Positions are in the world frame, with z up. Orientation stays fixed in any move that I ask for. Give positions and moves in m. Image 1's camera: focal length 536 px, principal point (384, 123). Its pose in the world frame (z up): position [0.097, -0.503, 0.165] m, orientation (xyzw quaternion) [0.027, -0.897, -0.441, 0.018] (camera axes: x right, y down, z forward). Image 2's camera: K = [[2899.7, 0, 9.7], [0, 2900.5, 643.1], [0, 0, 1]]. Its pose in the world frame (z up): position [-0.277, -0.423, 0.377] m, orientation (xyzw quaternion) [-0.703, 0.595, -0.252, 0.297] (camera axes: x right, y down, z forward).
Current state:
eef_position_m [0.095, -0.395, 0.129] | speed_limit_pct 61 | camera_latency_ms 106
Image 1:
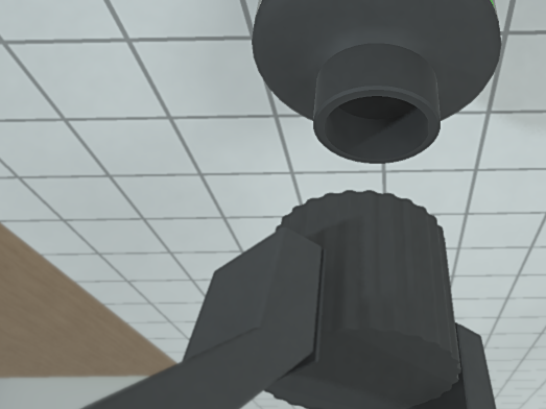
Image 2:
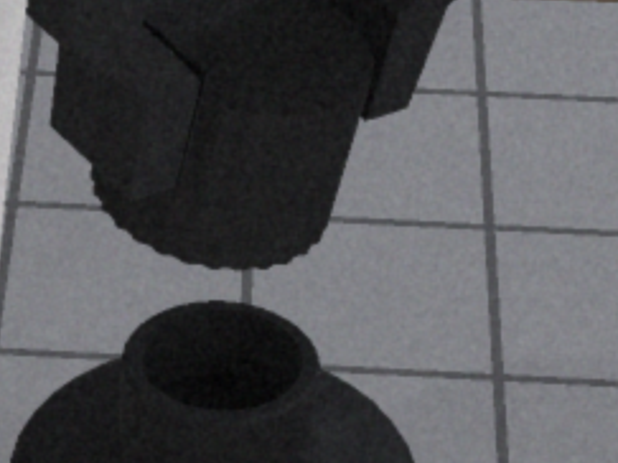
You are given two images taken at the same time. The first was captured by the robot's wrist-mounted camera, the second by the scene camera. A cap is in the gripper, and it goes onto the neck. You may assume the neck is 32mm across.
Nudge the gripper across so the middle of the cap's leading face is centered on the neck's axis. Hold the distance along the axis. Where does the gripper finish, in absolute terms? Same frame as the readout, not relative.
[0.091, -0.399, 0.129]
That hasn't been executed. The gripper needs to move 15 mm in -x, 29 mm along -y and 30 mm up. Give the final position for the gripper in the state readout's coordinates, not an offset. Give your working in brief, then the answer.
Now at [0.095, -0.395, 0.129]
Move by [-0.015, -0.029, 0.030]
x: 0.095 - 0.015 = 0.080
y: -0.395 - 0.029 = -0.424
z: 0.129 + 0.030 = 0.159
Answer: [0.080, -0.424, 0.159]
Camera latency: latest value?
106 ms
